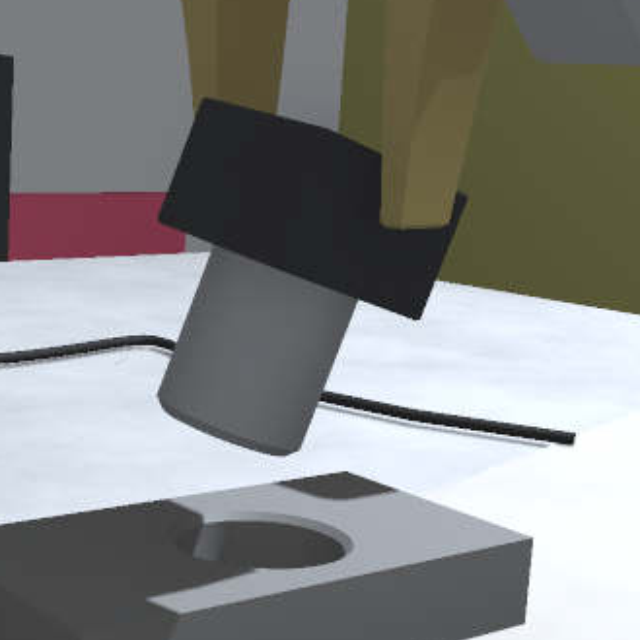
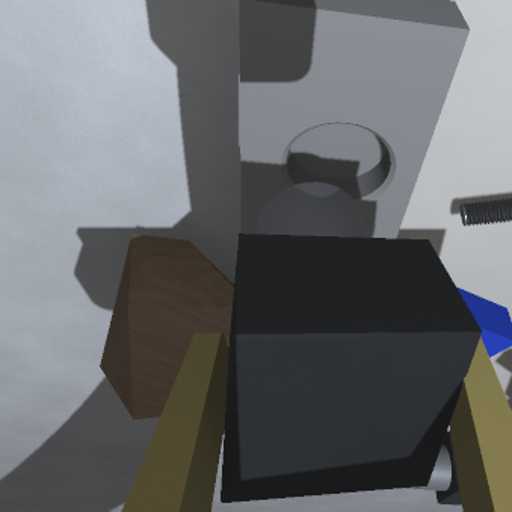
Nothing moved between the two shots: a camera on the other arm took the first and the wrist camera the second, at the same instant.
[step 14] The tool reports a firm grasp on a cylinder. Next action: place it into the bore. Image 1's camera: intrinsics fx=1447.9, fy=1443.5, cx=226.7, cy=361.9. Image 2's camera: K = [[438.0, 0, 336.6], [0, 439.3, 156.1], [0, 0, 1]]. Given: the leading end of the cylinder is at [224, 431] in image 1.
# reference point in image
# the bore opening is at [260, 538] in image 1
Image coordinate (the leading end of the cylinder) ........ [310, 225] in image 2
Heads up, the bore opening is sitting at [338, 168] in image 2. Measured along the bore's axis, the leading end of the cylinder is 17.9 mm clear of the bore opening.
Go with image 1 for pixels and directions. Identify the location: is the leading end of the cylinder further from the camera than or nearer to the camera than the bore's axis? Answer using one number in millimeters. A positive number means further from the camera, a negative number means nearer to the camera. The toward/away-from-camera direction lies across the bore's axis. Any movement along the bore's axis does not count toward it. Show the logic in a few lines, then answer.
Image 1: tip at [224, 431], bore at [260, 538]
Image 2: tip at [310, 225], bore at [338, 168]
Let g be the gap along the axis, d the offset away from image 1's camera, and s the offset to the right in image 1
s ≈ -7.3 mm
In image 1 it looks 17.9 mm out along the axis: 0.95 g + 0.3 d = 17.9
In image 2 it looks 14.2 mm out along the axis: 0.67 g - 0.54 d - 0.5 s = 14.2
Solving: g = 18.0 mm, d = 2.8 mm
Final answer: 2.8
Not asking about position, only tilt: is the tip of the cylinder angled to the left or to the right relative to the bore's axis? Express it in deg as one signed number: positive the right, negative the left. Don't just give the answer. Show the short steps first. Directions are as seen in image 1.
Tip at [224, 431]
50 mm back along its center line: [329, 158]
If it were straight, that would be at [241, 139]
The difference has a component of 89.3 px to the right
At about 5.97 px/mm, that's 89.3 / 5.97 = 15.0 mm
Its rear end leans asin(15.0 / 50) = 17° that way, so its tip points to the left
Final answer: -17
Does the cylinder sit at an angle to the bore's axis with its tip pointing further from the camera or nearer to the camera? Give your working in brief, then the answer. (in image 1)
If it were straight, the cylinder would be seen about 77° from end-on
It's seen about 83° from end-on
Its rear end leans 83 - 77 = 6° further from the camera, so its tip points nearer to the camera
Final answer: nearer
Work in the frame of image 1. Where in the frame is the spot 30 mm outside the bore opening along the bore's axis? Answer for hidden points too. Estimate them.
[271, 368]
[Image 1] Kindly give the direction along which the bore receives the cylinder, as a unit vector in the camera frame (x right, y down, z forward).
[-0.06, 0.98, 0.19]
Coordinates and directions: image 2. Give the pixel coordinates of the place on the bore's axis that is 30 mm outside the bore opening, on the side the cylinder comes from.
[338, 257]
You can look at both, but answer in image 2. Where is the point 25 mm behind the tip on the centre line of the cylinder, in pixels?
[322, 293]
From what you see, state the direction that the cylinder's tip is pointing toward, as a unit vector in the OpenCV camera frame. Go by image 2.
[-0.15, -0.41, 0.90]
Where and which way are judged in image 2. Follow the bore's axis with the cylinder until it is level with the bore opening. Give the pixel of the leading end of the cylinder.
[313, 176]
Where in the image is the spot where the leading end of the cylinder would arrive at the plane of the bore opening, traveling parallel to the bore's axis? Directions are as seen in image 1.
[218, 530]
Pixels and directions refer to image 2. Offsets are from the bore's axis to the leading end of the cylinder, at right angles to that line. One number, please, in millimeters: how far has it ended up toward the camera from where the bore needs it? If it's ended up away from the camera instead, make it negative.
-3.2 mm
